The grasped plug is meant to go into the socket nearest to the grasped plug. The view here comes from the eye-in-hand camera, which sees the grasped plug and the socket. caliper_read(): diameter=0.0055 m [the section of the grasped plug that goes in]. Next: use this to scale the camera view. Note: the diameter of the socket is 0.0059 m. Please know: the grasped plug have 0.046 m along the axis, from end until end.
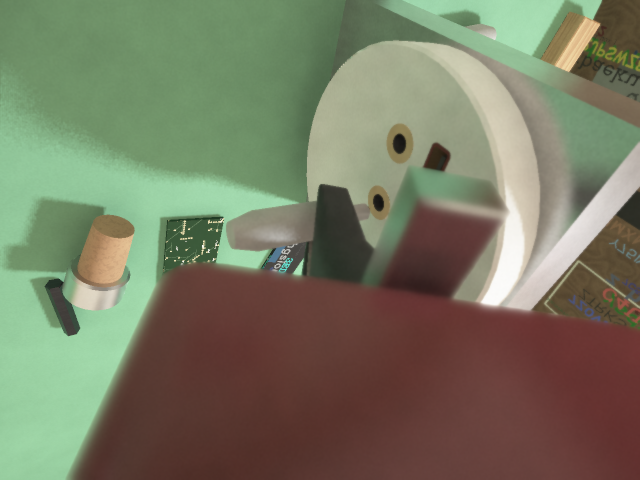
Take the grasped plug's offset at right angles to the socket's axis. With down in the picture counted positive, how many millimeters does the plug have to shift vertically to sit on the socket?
-2.0 mm
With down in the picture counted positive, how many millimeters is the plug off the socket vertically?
2.0 mm
